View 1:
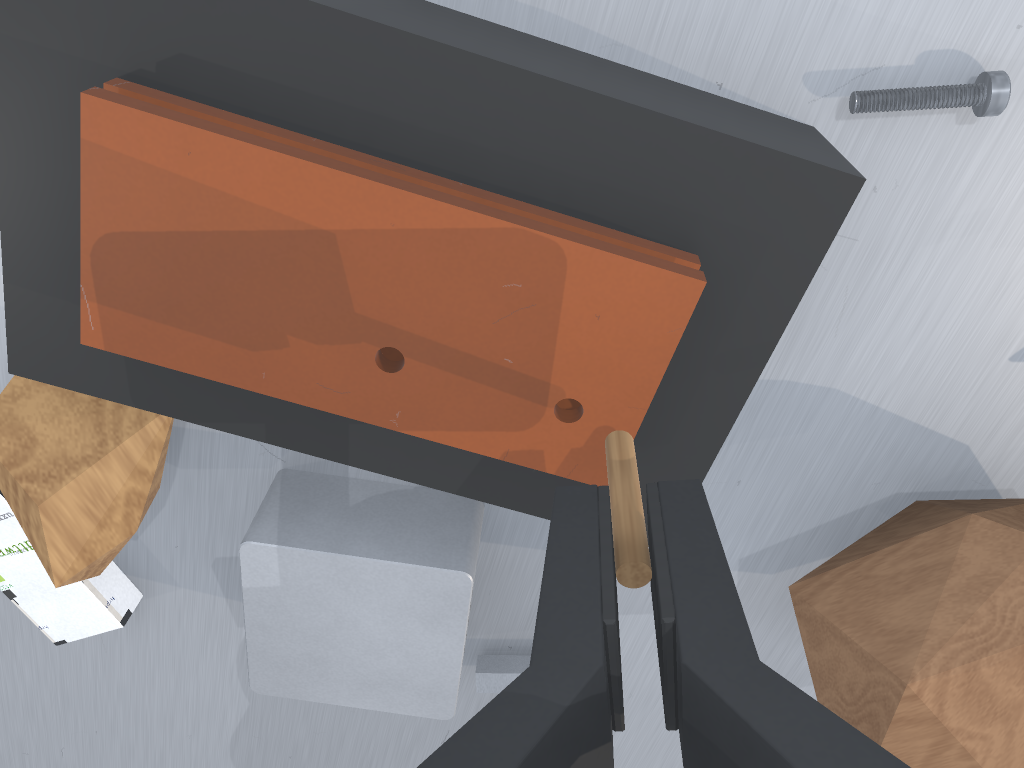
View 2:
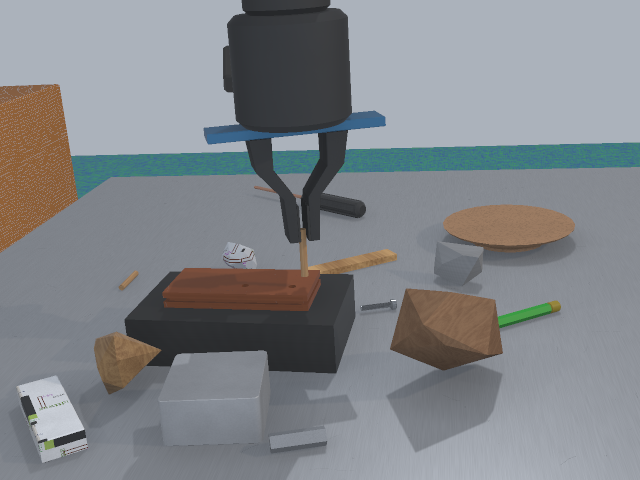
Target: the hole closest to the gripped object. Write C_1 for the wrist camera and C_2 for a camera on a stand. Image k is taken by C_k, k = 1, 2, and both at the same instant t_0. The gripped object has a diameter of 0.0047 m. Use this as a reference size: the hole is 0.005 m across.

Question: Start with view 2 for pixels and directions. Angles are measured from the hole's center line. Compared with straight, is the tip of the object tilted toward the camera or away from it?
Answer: The tip is tilted 2° toward the camera.

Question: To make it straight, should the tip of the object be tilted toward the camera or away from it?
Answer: The tip should be tilted 2° away from the camera.

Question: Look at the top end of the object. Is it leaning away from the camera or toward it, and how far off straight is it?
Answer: Away from the camera, 2 degrees

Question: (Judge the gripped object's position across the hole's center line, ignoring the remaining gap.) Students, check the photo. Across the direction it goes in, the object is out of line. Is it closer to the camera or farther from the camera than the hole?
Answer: Closer

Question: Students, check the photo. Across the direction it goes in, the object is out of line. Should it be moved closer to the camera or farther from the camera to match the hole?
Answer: Farther

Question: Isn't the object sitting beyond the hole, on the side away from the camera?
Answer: No

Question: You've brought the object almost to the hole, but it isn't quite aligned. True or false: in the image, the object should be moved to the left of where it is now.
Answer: True

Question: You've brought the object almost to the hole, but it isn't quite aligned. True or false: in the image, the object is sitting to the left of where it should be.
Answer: False
